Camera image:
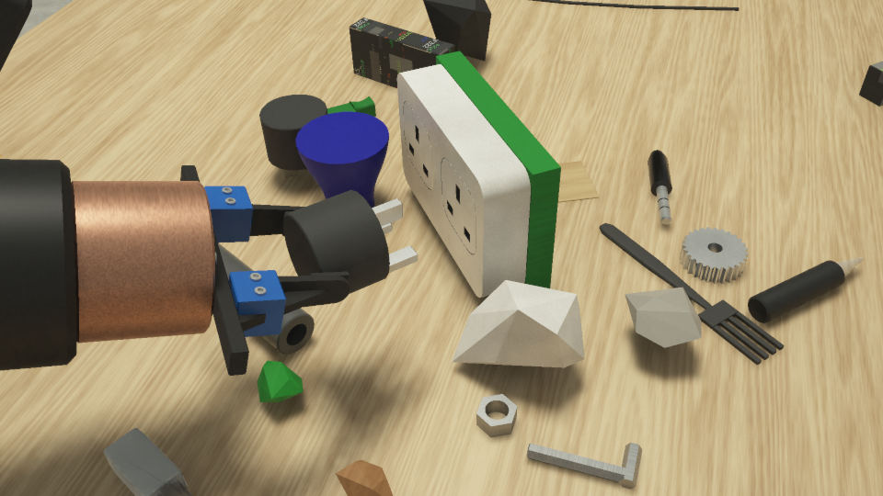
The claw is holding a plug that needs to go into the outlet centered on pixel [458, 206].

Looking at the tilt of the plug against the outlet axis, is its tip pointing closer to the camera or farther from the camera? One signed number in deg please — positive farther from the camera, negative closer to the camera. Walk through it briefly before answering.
If it were straight, the plug would be seen about 77° from end-on
It's seen about 69° from end-on
Its back end leans 77 - 69 = 8° closer to the camera, so its tip points farther from the camera
=> 8

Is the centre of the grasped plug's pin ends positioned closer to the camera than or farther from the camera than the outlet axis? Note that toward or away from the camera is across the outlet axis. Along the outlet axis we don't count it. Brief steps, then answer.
Tip at (401, 221), outlet at (458, 206)
Gap along the axis ≈ 40.0 mm
Pushed straight in, it lands at (487, 198)
Its miss has a component of 30.4 px closer to the camera
Scale that way ≈ 0.67 px/mm
Offset = 30.4 / 0.67 = 45.4 mm
=> Closer

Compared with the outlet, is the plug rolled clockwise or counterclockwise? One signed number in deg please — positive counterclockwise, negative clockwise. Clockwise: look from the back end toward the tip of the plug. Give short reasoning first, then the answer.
Across its tip, its midline runs from (384, 202) to (418, 240)
Matched to the outlet, that would run from (384, 204) to (418, 239)
So it's rolled about 3° clockwise
=> -3

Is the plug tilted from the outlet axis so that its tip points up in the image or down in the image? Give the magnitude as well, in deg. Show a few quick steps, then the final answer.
Tip at (401, 221)
30 mm back along its center line: (337, 246)
If it were straight, that would be at (332, 239)
The difference has a component of 7.8 px down in the image
At about 2.43 px/mm, that's 7.8 / 2.43 = 3.2 mm
Its back end leans asin(3.2 / 30) = 6° that way, so its tip points up in the image
=> 6° up

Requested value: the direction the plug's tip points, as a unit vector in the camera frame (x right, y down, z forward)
[0.85, -0.36, 0.40]

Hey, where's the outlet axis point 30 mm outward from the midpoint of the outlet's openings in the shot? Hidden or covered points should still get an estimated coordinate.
(400, 221)

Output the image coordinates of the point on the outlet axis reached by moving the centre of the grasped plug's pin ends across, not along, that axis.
(380, 226)
